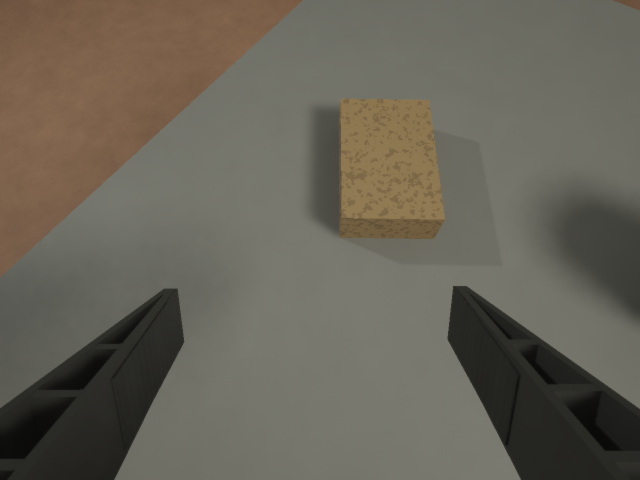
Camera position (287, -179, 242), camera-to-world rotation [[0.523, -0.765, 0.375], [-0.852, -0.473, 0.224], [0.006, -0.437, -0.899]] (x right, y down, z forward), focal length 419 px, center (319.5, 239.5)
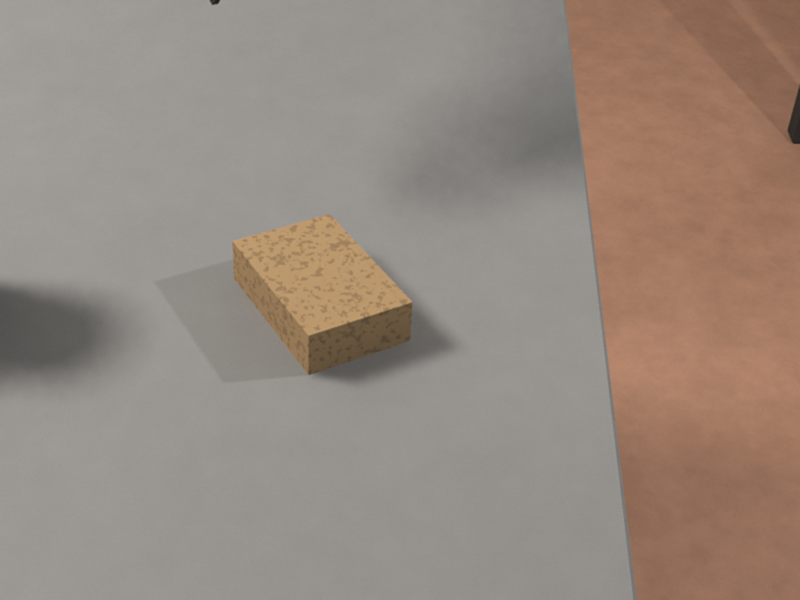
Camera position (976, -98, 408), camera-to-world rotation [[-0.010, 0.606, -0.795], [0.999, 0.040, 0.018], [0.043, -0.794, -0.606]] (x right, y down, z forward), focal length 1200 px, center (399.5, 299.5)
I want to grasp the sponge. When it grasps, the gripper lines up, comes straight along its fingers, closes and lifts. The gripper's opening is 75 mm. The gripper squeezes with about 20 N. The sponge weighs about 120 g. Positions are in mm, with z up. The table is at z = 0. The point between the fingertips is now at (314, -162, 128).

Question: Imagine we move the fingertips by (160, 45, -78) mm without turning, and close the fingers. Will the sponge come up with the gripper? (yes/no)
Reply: no
